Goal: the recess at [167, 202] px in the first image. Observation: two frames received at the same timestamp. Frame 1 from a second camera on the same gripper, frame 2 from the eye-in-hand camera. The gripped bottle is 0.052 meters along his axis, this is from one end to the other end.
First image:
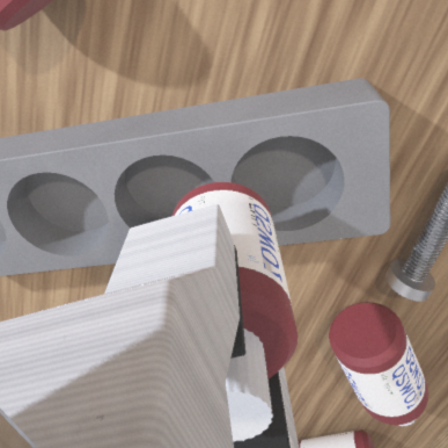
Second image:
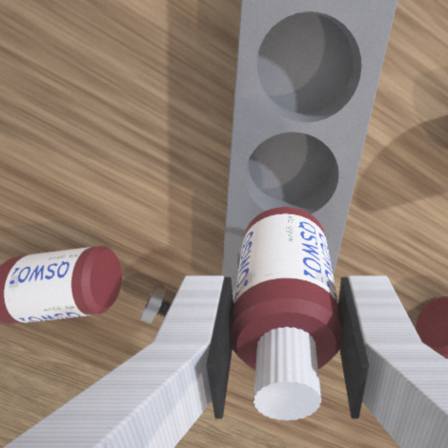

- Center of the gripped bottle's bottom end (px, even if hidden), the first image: (221, 220)
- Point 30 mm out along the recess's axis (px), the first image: (147, 275)
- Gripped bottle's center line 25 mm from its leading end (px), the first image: (224, 289)
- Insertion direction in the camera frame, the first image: [0.07, -0.47, 0.88]
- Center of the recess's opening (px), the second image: (292, 177)
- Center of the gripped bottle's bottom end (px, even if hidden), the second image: (284, 237)
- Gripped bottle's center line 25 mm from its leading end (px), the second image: (285, 295)
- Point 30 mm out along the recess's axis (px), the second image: (296, 223)
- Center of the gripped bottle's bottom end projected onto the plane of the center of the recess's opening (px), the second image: (284, 219)
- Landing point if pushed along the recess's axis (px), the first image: (223, 196)

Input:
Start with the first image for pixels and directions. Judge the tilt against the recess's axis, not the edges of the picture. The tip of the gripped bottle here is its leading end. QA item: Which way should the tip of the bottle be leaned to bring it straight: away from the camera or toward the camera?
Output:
The tip should be leaned 2° toward the camera.

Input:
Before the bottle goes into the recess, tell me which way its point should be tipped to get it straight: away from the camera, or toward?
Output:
Toward

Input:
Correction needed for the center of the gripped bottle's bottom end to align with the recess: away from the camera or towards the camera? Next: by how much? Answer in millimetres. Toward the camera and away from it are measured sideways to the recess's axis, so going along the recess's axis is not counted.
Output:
5.5 mm away

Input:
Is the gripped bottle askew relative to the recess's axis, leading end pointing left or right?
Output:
Left

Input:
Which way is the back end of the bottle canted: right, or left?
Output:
It's canted right.
